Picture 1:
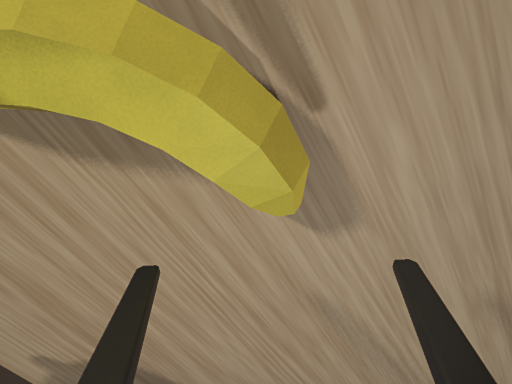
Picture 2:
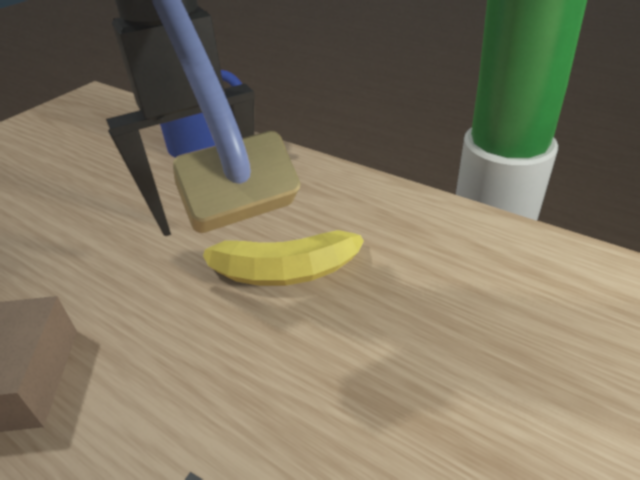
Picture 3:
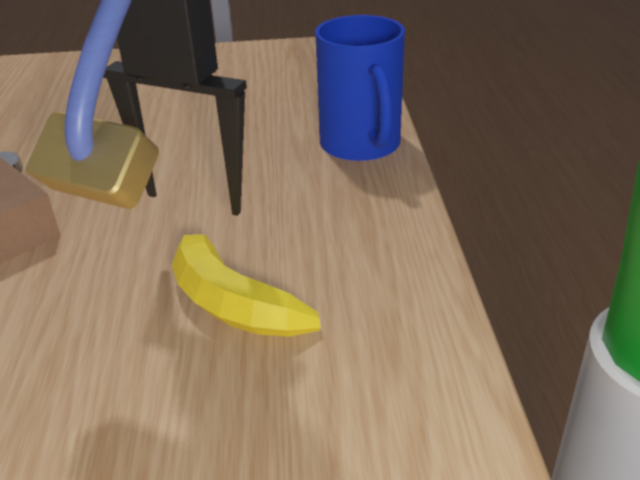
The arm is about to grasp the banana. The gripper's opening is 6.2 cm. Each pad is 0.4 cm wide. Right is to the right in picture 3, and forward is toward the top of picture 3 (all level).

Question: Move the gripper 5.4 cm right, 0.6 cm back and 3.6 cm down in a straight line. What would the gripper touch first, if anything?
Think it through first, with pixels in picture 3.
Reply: Path of the gripper's tip: (193, 204) to (274, 249)
Height above the table: 4.5 cm to 0.9 cm
Nothing is in the way.
Answer: Nothing
